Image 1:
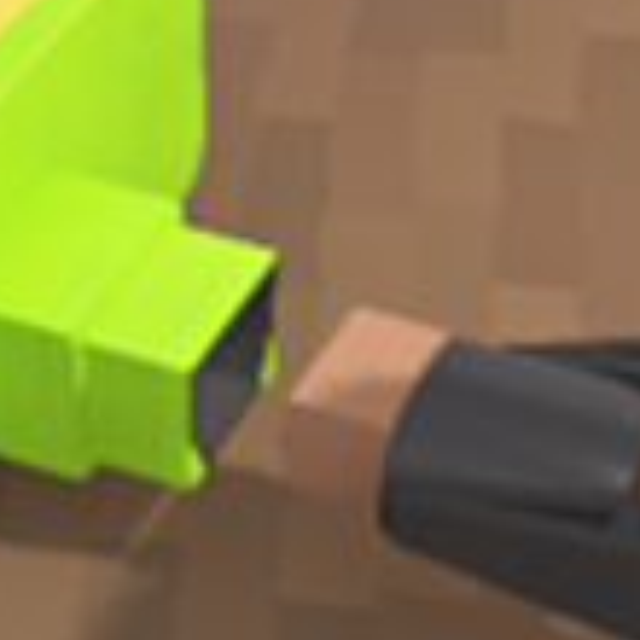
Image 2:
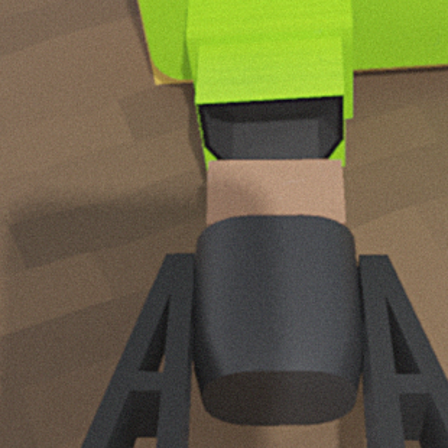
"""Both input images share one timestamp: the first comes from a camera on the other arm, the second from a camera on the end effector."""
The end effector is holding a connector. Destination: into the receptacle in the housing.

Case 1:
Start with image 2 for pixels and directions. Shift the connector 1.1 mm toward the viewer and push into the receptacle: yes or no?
No. Twist the connector 5 degrees anticlockwise, as seen from its back end. Then make that move, and push it straight in.
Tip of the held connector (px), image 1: [315, 402]
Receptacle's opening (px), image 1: [233, 371]
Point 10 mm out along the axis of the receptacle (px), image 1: [308, 393]
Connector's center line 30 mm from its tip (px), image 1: [549, 474]
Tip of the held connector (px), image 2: [273, 187]
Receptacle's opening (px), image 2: [272, 135]
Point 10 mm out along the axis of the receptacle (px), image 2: [272, 178]
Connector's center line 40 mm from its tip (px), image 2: [278, 396]
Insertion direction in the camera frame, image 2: [0.03, -0.84, 0.54]
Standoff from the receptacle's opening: 11.0 mm
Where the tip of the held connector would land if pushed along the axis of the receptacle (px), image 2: [273, 140]
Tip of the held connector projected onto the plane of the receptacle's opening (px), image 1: [233, 378]
